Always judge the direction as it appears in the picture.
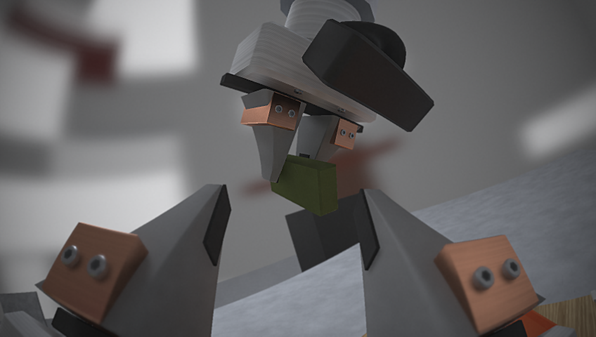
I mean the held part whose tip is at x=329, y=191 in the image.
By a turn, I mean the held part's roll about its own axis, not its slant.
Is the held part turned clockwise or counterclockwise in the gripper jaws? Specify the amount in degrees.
22° counterclockwise
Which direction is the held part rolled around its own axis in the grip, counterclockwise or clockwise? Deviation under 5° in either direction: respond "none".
counterclockwise
